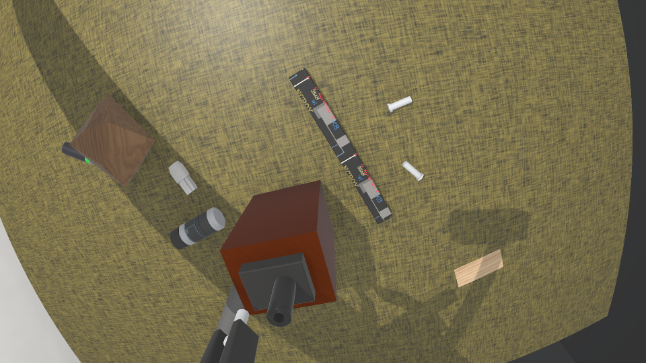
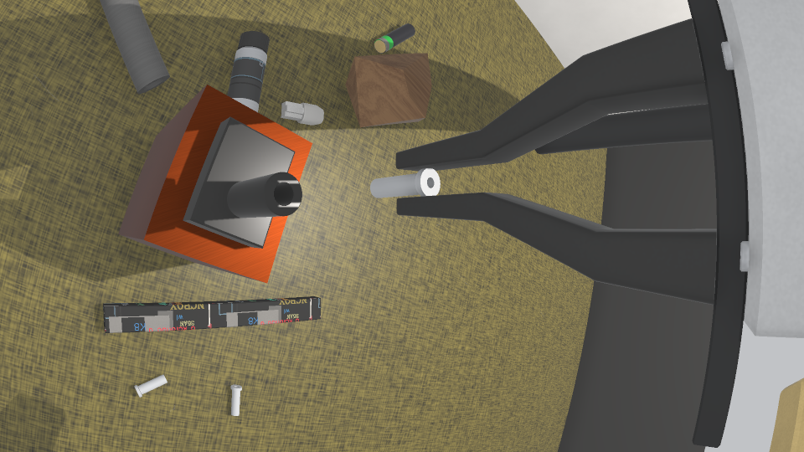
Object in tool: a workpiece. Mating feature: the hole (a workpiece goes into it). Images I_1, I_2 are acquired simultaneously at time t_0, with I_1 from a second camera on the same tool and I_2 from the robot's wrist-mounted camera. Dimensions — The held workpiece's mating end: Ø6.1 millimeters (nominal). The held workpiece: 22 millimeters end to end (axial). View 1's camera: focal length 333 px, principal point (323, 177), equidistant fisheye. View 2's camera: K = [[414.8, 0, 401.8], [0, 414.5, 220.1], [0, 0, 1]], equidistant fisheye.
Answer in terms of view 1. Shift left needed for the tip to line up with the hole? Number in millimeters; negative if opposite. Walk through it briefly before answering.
Tip at (243, 313), hole at (278, 318)
Gap along the axis ≈ 19.3 mm
Pushed straight in, it lands at (250, 291)
Its miss has a component of 33.9 px left
Scale that way ≈ 1.84 px/mm
Offset = 33.9 / 1.84 = 18.4 mm
Answer: -18.4
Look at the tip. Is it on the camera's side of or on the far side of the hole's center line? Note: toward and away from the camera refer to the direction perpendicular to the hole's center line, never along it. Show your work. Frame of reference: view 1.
View 1: tip at (243, 313), hole at (278, 318)
View 2: tip at (377, 188), hole at (284, 193)
Let g be the gap along the axis, d the offset away from view 1's camera, and s the offset to the right in view 1
s ≈ -18.5 mm
In view 1 it looks 1.7 mm out along the axis: 0.66 g + 0.75 d + 0.06 s = 1.7
In view 2 it looks 29.1 mm out along the axis: 0.47 g - 0.45 d - 0.76 s = 29.1
Solving: g = 19.3 mm, d = -13.2 mm
Answer: camera's side
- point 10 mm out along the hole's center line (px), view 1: (276, 329)
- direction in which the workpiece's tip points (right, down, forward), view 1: [0.01, -0.28, 0.96]
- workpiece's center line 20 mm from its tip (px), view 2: (424, 183)
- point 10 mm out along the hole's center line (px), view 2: (299, 191)
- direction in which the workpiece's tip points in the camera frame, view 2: [-0.70, 0.01, 0.71]
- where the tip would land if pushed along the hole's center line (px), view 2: (341, 192)
